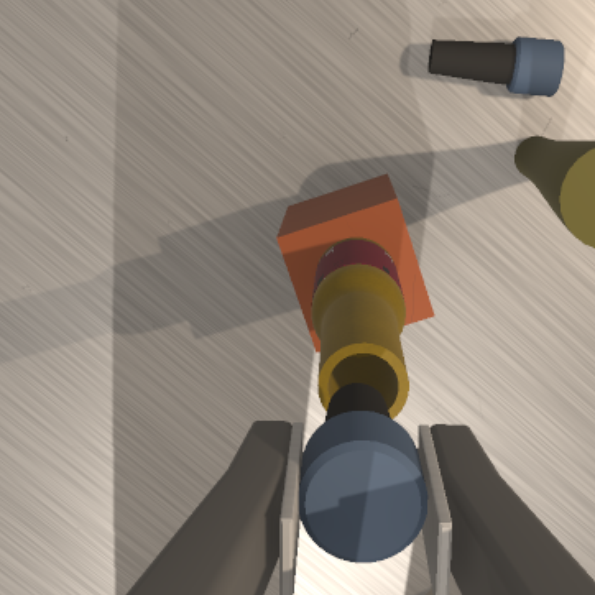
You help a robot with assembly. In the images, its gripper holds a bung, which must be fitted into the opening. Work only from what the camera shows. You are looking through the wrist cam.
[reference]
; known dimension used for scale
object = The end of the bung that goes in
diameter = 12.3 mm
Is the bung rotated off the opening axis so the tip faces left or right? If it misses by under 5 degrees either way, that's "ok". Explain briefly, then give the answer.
Tip at [357, 411]
30 mm back along its center line: [361, 477]
If it were straight, that would be at [360, 487]
The difference has a component of 1.3 px right
At about 7.12 px/mm, that's 1.3 / 7.12 = 0.2 mm
Its rear end leans asin(0.2 / 30) = 0° that way
Answer: ok
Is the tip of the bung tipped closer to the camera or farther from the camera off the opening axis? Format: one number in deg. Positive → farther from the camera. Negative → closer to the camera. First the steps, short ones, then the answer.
If it were straight, the bung would be seen about 21° from end-on
It's seen about 18° from end-on
Its rear end leans 21 - 18 = 3° closer to the camera, so its tip points farther from the camera
Answer: +3
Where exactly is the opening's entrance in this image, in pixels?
[363, 386]
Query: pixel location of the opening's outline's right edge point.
[398, 385]
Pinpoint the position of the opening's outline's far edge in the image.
[365, 419]
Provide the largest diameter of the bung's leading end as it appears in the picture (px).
59 px
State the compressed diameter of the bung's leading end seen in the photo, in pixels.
56 px
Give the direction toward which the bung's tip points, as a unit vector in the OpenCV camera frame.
[0.04, -0.18, 0.98]
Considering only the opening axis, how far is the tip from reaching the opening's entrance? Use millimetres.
12.8 mm
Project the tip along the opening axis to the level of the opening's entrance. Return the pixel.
[356, 386]
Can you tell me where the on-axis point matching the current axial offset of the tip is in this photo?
[364, 411]
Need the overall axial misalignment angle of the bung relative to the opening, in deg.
3 degrees
